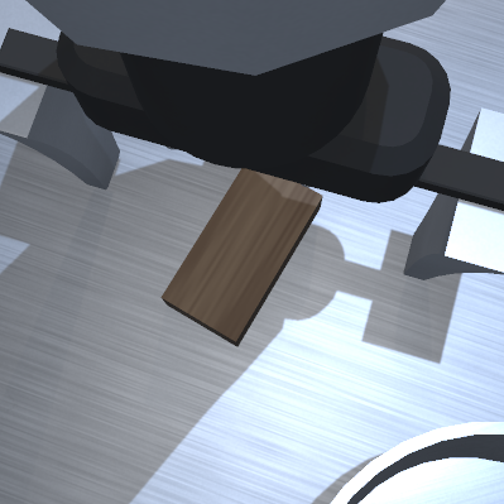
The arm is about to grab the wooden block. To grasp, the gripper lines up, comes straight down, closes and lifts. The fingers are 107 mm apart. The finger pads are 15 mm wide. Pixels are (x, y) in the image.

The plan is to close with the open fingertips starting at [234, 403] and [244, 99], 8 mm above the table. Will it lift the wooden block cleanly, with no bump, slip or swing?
Yes
